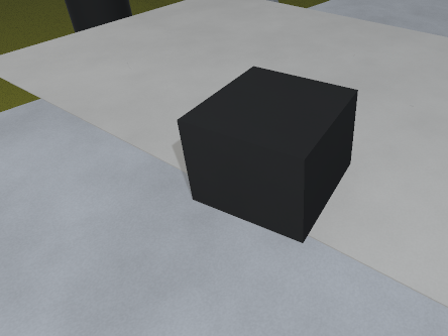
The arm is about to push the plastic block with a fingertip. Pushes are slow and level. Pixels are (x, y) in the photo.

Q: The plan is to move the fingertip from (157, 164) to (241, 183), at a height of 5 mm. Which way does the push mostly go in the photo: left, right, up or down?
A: right

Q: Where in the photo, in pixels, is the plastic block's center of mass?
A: (275, 144)

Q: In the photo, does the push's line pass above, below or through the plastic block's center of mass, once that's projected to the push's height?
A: Below it

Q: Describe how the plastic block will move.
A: It slides, and turns counterclockwise by about 40° (seen from above).
